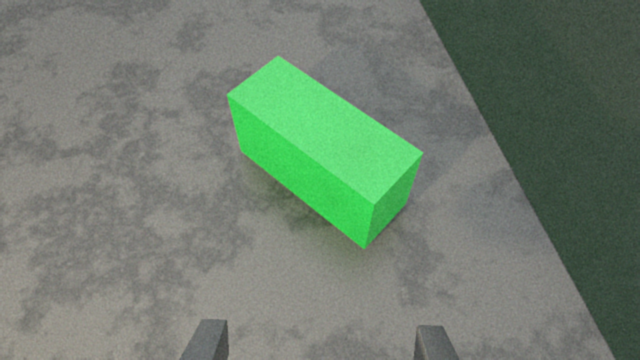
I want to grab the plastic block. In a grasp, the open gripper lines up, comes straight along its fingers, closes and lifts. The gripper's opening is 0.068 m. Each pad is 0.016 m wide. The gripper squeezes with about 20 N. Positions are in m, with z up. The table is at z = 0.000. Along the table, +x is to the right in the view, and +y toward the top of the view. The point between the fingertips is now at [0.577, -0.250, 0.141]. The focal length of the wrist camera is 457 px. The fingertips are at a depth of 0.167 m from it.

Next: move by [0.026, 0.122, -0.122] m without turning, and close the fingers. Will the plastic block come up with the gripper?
No.

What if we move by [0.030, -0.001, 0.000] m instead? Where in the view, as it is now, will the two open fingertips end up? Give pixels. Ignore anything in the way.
[311, 340] and [499, 346]

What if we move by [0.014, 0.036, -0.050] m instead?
[281, 285] and [417, 289]

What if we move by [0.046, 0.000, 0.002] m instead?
[353, 336] and [543, 341]

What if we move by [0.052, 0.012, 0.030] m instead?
[377, 278] and [589, 284]
